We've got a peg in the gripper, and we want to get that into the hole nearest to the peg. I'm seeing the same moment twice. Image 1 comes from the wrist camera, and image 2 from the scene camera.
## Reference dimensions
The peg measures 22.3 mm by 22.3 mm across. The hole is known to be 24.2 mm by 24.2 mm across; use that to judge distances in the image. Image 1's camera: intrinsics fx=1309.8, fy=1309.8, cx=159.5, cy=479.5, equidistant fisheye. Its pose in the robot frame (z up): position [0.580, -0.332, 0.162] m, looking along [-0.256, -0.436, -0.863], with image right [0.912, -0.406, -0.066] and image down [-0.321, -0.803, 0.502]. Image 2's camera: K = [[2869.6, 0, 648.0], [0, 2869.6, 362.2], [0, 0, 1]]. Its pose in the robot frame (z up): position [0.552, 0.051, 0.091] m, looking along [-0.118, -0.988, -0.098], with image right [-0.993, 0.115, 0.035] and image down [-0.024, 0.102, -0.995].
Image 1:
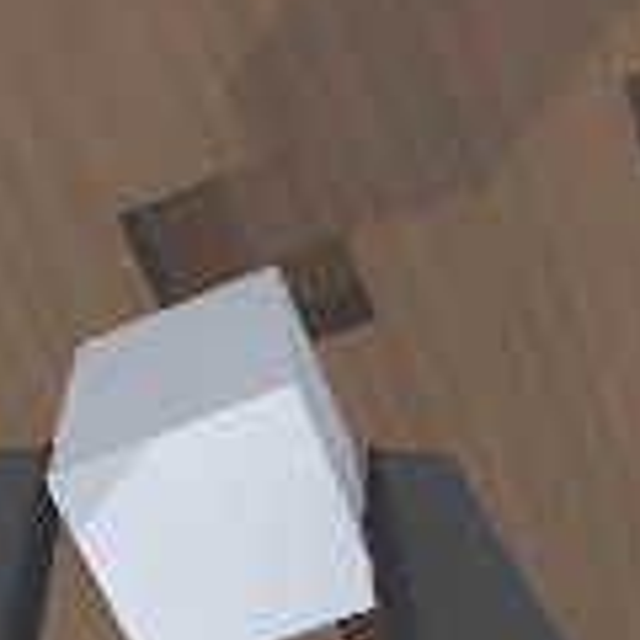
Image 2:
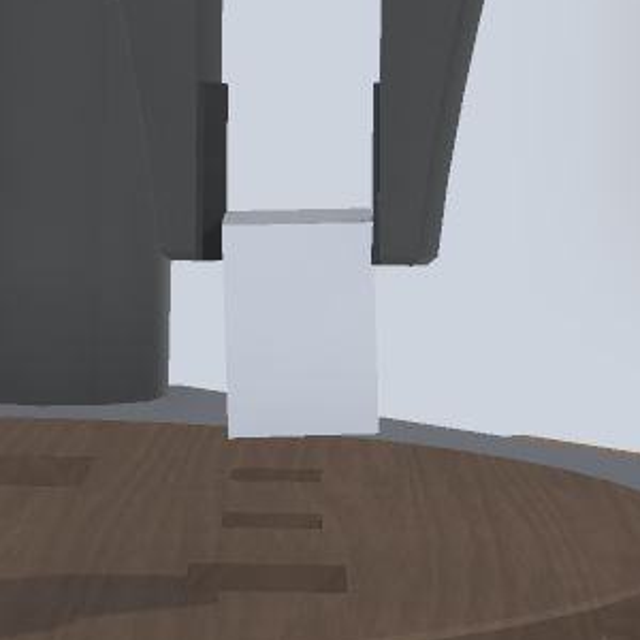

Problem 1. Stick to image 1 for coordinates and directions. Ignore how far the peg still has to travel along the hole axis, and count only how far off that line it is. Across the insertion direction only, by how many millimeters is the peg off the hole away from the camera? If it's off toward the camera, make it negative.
+6 mm

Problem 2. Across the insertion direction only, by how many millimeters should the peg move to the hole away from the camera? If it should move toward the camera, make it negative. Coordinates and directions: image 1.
-6 mm

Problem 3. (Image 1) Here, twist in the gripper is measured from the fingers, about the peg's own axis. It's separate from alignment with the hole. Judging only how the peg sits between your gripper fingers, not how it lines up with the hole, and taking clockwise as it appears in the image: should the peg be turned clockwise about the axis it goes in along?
Yes

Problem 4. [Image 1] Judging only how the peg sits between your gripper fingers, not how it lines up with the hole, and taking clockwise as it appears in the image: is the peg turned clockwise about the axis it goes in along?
No

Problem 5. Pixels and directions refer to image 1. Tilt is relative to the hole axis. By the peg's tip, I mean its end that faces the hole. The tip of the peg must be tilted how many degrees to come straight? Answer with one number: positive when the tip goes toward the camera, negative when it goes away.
+4°

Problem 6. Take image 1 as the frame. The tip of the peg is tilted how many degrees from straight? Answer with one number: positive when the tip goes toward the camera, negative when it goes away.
-4°

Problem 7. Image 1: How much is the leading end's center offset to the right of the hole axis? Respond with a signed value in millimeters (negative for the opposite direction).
-3
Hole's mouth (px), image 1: [248, 267]
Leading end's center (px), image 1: [218, 396]
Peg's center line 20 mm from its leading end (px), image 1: [219, 480]
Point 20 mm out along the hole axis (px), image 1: [248, 334]
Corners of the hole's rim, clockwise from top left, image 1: [115, 216], [305, 141], [377, 318], [196, 384]
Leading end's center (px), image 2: [303, 423]
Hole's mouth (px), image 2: [266, 577]
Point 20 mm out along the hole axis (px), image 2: [269, 447]
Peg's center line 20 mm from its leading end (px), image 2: [300, 293]
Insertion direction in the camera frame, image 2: [-0.04, 0.99, 0.10]
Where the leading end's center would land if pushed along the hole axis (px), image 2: [300, 573]
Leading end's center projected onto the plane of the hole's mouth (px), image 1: [223, 311]
